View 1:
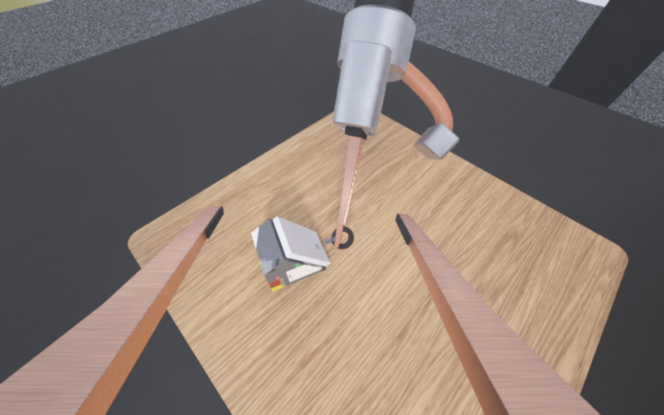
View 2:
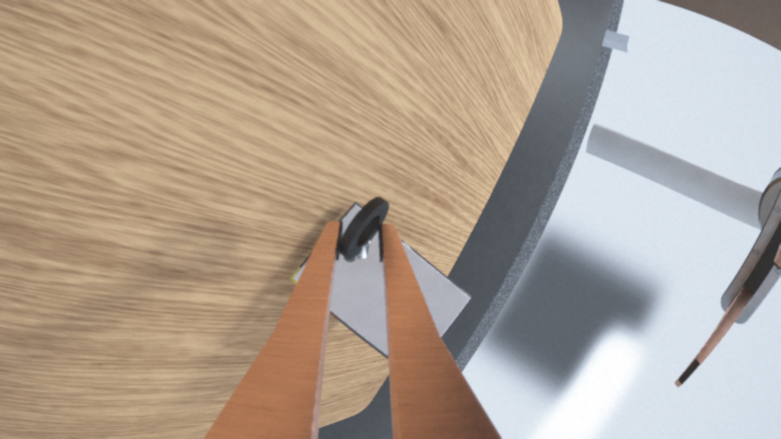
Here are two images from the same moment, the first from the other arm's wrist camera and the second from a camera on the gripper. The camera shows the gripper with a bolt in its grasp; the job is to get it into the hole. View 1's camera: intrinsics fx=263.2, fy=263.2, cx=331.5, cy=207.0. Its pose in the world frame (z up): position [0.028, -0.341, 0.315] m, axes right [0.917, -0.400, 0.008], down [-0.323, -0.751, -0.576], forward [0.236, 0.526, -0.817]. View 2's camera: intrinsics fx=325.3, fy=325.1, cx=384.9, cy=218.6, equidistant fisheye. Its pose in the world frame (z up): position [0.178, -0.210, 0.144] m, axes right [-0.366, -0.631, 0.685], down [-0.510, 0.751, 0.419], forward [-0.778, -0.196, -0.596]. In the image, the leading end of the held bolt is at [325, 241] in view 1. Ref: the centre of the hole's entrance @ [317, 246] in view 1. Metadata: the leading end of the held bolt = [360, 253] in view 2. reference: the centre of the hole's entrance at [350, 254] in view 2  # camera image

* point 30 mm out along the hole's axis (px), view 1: [338, 231]
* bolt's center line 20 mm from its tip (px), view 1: [343, 237]
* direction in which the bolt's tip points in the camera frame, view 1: [-0.93, 0.25, 0.27]
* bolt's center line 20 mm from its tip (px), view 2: [364, 227]
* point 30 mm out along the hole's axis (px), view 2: [347, 247]
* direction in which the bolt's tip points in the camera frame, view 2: [-0.14, 0.54, 0.83]
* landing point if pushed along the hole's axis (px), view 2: [360, 255]
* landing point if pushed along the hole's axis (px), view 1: [316, 248]

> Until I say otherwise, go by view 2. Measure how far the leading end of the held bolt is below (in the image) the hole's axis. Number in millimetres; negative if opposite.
0.3

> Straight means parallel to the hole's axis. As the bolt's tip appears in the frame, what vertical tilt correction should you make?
Tip tilted up

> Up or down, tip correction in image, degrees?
Up 22°

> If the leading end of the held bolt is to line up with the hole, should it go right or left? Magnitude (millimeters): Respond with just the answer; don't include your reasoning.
4.4 mm left

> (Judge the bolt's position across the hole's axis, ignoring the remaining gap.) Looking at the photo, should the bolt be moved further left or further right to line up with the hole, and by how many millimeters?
Further left, 4.4 mm

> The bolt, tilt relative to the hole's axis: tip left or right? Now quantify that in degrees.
4° left
